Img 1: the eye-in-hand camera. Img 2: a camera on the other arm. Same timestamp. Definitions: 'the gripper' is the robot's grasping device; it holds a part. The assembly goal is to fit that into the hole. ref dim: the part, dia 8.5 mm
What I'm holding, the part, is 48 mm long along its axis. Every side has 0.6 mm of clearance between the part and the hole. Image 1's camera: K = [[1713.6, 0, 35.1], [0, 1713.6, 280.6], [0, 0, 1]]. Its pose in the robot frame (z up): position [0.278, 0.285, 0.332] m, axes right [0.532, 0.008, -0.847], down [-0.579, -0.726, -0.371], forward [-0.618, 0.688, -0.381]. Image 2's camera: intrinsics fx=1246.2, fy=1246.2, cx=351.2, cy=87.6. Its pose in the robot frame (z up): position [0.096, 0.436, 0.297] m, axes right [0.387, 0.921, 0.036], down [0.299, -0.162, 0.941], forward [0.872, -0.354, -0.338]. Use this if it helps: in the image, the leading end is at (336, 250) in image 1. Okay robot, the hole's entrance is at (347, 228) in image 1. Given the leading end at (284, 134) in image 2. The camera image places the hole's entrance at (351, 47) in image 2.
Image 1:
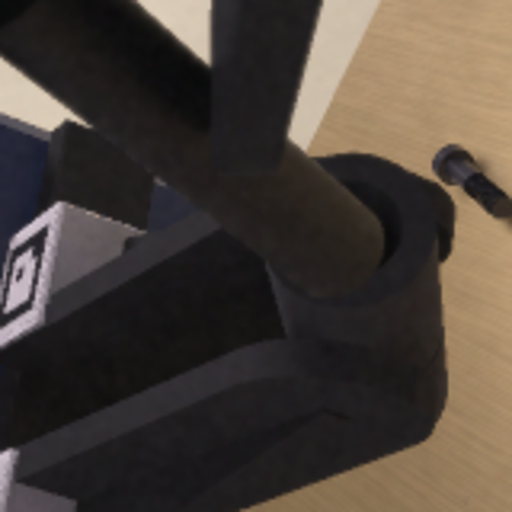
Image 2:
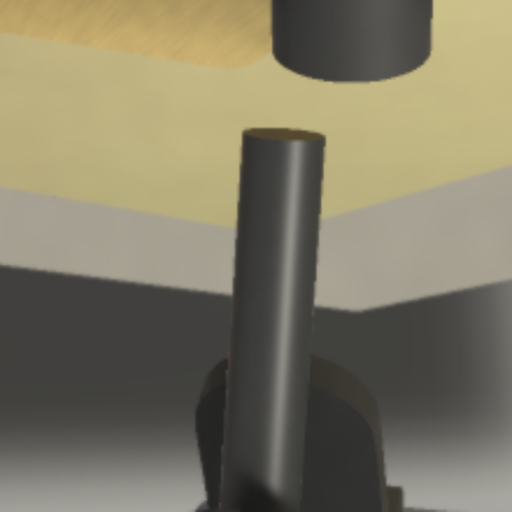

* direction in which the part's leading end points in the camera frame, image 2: [0.07, -0.99, -0.10]
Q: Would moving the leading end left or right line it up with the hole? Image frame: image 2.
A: right
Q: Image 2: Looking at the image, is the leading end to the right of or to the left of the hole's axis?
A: left
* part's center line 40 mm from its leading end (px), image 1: (68, 27)
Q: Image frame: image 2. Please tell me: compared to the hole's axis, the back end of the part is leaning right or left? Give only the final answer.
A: left
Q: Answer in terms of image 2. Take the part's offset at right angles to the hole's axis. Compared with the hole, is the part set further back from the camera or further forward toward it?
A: Further back
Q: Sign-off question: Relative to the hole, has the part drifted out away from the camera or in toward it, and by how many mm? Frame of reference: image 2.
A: Out away from the camera, 0.9 mm
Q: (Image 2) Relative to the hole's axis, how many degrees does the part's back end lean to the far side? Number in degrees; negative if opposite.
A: -20.4
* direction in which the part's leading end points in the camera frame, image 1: [0.57, 0.35, 0.74]
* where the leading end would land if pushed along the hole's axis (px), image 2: (281, 45)
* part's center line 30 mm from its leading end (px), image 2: (265, 419)
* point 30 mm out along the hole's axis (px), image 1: (315, 49)
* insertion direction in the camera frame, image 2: [0.00, -0.89, -0.45]
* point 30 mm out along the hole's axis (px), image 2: (351, 299)
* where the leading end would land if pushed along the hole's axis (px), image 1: (345, 299)
